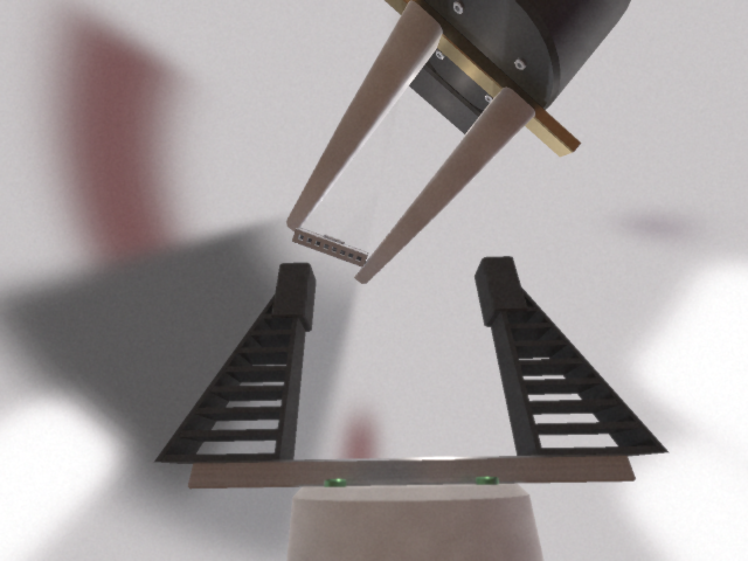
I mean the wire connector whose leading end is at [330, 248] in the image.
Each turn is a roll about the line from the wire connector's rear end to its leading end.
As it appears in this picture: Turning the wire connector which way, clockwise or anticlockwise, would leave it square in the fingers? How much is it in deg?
Clockwise, 18°
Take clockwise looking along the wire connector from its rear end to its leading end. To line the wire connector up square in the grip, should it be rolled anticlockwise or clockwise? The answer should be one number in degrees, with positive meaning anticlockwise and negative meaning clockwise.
18
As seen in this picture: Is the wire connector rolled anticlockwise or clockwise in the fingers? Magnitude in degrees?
Anticlockwise, 18°
